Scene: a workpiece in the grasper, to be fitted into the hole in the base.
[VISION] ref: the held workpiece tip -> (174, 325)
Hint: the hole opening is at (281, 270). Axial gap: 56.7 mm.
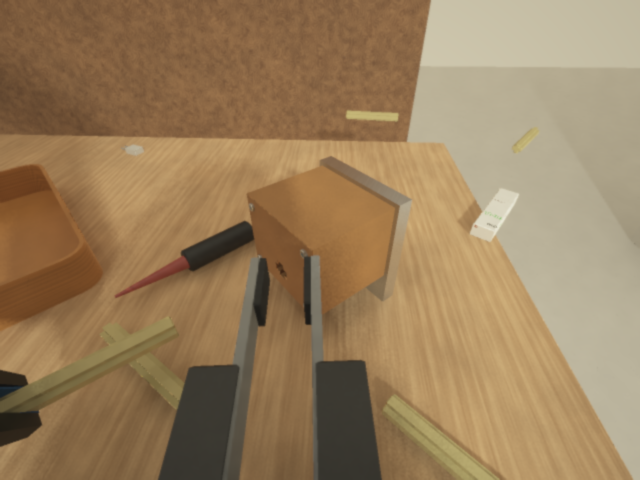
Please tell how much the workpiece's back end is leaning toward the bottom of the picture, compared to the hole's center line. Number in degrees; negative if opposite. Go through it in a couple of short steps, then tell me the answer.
Tip at (174, 325)
50 mm back along its center line: (41, 393)
If it were straight, that would be at (42, 394)
The difference has a component of 1.6 px toward the top of the picture
At about 2.65 px/mm, that's 1.6 / 2.65 = 0.6 mm
Its back end leans asin(0.6 / 50) = 1° that way, so its tip points toward the bottom of the picture
Final answer: -1
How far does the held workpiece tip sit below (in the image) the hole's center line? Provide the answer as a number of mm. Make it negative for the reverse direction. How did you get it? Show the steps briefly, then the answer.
Tip at (174, 325), hole at (281, 270)
Gap along the axis ≈ 56.7 mm
Pushed straight in, it lands at (281, 270)
Its miss has a component of 0.0 px toward the top of the picture
Scale that way ≈ 1.88 px/mm
Offset = 0.0 / 1.88 = 0.0 mm
Final answer: 0.0
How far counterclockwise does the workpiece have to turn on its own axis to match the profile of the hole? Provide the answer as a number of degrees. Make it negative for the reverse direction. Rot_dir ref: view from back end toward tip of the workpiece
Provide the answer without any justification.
+14
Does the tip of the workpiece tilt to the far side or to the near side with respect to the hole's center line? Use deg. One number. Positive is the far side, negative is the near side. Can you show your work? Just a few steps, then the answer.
Tip at (174, 325)
50 mm back along its center line: (41, 393)
If it were straight, that would be at (42, 394)
The difference has a component of 0.0 px to the far side
At about 1.02 px/mm, that's 0.0 / 1.02 = 0.0 mm
Its back end leans asin(0.0 / 50) = 0° that way
Final answer: 0
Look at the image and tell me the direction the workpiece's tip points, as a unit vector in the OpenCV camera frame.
[0.79, -0.39, 0.47]
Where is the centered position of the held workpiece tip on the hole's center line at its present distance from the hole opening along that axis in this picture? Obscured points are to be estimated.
(174, 325)
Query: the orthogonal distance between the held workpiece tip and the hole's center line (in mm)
0.1 mm
